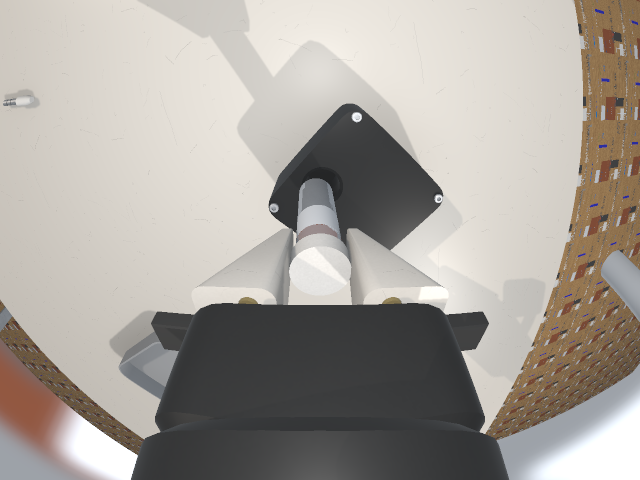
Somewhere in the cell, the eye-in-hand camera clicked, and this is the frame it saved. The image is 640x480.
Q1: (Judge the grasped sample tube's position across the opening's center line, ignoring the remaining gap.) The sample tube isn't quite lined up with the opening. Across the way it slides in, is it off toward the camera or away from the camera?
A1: away
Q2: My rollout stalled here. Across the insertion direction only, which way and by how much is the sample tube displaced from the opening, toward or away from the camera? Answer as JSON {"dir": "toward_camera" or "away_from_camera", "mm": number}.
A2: {"dir": "away_from_camera", "mm": 1.1}
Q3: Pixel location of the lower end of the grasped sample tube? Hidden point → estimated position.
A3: (315, 193)
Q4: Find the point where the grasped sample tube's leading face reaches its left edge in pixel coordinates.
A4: (300, 193)
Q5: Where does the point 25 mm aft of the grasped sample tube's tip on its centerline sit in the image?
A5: (316, 212)
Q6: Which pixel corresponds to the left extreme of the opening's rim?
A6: (304, 186)
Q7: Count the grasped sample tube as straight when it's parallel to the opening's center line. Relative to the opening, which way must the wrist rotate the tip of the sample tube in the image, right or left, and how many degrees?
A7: Right, 2 degrees
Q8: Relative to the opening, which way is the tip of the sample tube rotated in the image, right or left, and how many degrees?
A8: Left, 2 degrees
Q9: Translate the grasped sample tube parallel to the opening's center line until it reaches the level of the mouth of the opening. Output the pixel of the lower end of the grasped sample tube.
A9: (315, 188)
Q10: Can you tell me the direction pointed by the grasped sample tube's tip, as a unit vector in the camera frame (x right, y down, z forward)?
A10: [-0.04, -0.53, 0.85]
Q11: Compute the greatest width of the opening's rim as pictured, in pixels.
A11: 35
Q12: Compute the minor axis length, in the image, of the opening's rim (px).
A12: 32
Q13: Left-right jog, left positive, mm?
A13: -3.7 mm
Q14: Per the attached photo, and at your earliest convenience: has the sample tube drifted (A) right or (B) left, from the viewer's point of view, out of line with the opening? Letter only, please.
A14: B
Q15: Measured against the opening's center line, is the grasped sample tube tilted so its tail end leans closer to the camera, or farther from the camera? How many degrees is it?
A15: 0°
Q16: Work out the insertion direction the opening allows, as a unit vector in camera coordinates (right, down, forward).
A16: [0.00, -0.53, 0.85]
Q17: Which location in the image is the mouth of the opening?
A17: (322, 186)
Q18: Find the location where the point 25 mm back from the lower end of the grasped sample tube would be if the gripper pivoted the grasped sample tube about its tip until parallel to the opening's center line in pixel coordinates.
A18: (315, 212)
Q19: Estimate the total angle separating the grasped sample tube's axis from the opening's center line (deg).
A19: 2
